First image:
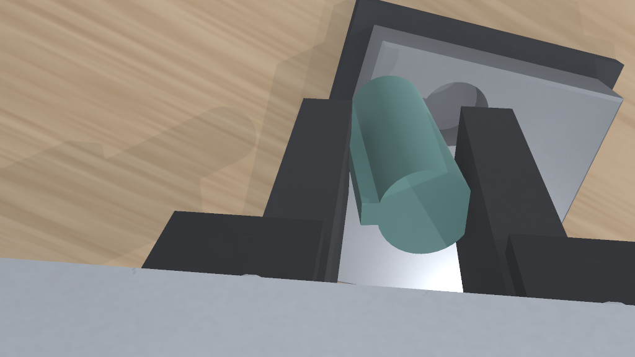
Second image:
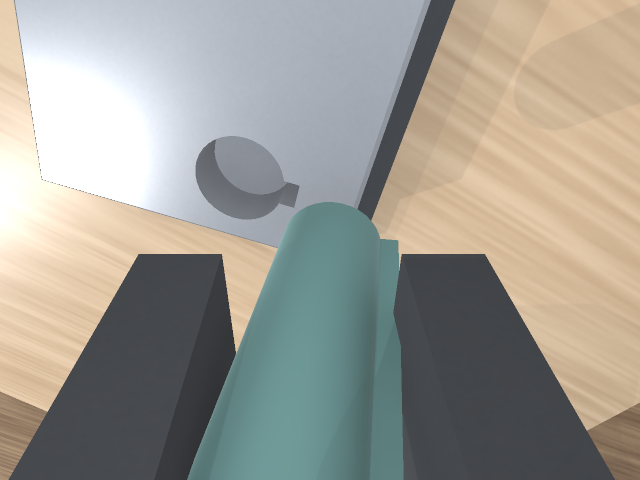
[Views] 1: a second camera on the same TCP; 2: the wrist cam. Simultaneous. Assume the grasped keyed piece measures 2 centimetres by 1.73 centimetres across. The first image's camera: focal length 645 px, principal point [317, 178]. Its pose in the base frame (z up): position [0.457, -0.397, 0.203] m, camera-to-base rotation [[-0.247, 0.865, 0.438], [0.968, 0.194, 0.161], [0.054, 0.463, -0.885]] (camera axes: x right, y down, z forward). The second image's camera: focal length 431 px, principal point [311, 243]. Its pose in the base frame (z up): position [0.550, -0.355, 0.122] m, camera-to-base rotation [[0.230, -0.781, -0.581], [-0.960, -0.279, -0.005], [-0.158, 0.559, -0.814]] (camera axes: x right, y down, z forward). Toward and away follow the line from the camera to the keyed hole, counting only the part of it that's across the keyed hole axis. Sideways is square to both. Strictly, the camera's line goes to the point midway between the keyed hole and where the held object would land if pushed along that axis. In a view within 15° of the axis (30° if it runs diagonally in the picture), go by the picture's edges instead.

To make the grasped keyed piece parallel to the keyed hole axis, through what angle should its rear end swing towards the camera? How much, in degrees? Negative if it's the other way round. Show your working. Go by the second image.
Tip at [331, 245]
30 mm back along its center line: [302, 383]
If it were straight, that would be at [301, 386]
The difference has a component of 3.0 px towards the camera
At about 5.43 px/mm, that's 3.0 / 5.43 = 0.6 mm
Its rear end leans asin(0.6 / 30) = 1° that way, so its tip points away from the camera
So: -1
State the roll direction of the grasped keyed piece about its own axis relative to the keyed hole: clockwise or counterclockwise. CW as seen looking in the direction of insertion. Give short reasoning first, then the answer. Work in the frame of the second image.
Across its tip, its midline runs from [276, 240] to [388, 250]
Matched to the keyed hole, that would run from [277, 229] to [386, 261]
So it's rolled about 13° counterclockwise
So: Counterclockwise
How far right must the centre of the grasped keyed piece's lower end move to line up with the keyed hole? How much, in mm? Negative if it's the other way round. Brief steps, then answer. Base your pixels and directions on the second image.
Tip at [331, 245], keyed hole at [239, 180]
Gap along the axis ≈ 11.0 mm
Pushed straight in, it lands at [338, 214]
Its miss has a component of 104.4 px right
Scale that way ≈ 5.11 px/mm
Offset = 104.4 / 5.11 = 20.4 mm
So: -20.4
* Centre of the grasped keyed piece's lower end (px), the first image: [387, 109]
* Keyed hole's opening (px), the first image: [454, 114]
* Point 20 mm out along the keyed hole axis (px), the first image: [475, 147]
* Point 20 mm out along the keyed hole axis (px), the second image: [201, 235]
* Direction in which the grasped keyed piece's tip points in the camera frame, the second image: [0.15, -0.54, 0.82]
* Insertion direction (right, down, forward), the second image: [0.16, -0.56, 0.81]
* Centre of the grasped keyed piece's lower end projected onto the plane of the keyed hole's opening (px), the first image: [380, 93]
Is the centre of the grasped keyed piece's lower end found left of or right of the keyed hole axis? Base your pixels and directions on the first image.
Left
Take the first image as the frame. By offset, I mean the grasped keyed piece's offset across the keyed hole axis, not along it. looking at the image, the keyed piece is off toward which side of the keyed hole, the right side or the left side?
the left side
